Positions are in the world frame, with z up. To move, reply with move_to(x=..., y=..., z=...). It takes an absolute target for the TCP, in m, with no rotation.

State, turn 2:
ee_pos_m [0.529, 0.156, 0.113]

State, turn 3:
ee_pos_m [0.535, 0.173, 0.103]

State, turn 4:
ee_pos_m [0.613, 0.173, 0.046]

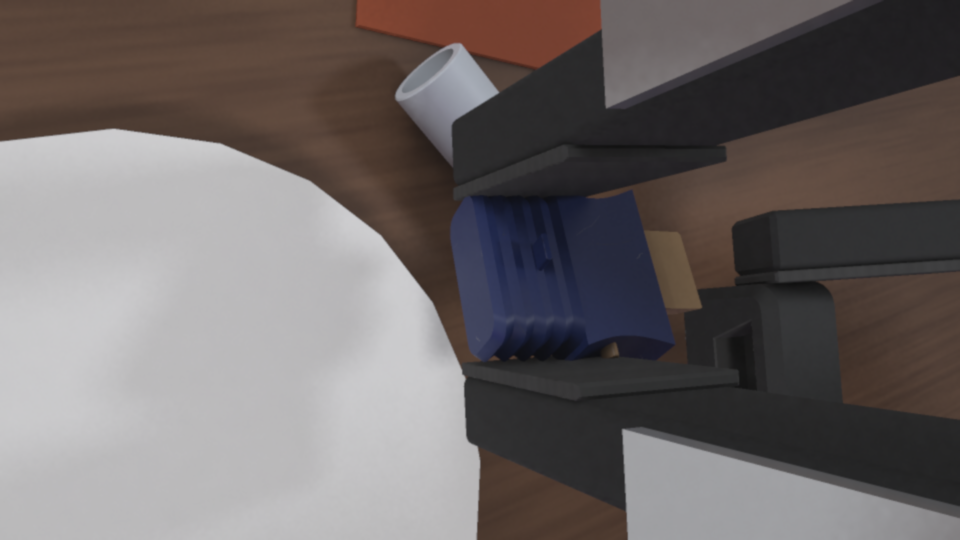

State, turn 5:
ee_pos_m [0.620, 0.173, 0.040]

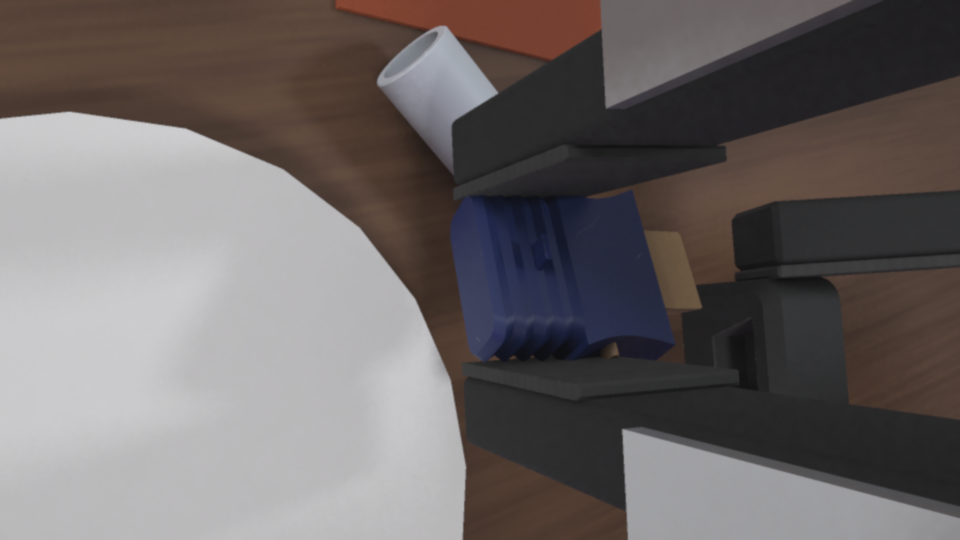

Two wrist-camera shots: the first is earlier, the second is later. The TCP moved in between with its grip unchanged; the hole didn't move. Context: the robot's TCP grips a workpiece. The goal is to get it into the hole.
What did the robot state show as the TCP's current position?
[0.620, 0.173, 0.040]

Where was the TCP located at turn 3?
[0.535, 0.173, 0.103]
